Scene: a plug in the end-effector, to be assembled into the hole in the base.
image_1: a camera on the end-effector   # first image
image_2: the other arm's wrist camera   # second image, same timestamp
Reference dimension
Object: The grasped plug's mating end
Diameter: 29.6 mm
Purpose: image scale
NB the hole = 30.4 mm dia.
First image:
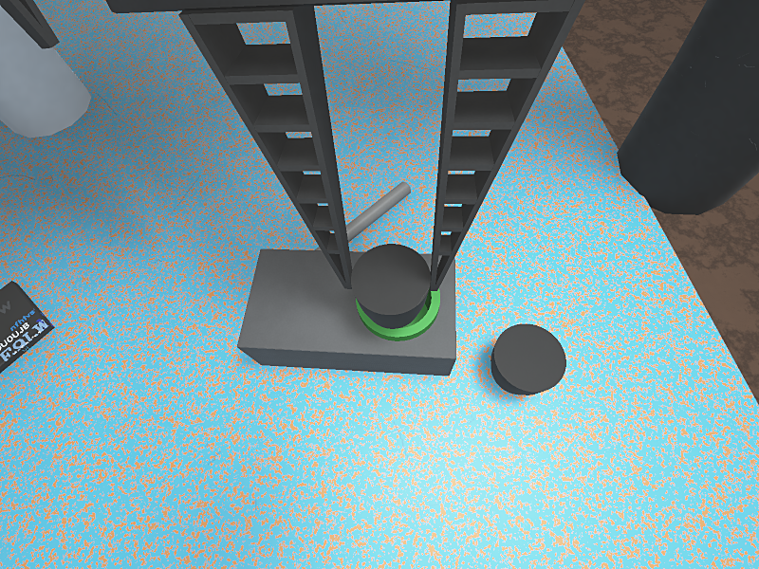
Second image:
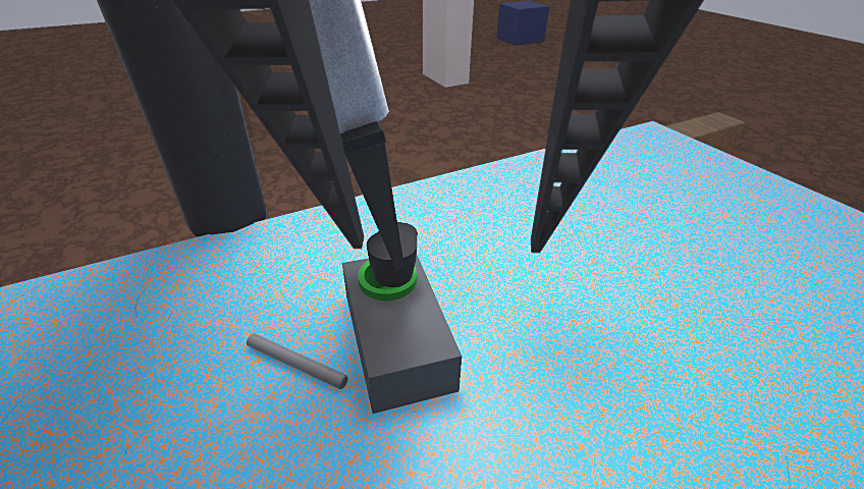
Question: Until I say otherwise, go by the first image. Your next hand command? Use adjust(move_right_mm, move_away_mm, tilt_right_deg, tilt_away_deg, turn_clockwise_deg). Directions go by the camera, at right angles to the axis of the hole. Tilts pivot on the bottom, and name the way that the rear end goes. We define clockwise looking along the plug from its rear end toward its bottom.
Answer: adjust(2.4, 3.1, 0, 0, 0)
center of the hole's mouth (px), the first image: (397, 296)
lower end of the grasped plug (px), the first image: (392, 303)
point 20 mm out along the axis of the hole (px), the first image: (396, 276)
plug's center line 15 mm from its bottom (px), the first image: (391, 288)
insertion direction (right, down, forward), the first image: [0.07, 0.44, 0.90]
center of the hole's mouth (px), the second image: (387, 273)
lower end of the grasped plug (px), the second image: (393, 274)
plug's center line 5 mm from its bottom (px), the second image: (393, 268)
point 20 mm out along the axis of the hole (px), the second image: (386, 249)
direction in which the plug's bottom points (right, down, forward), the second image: [-0.01, 0.79, 0.61]
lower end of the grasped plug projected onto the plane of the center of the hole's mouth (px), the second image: (393, 274)
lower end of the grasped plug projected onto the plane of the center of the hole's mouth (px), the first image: (392, 303)

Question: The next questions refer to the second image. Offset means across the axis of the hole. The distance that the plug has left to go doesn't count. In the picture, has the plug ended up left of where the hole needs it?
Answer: No

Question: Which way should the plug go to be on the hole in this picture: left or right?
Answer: left
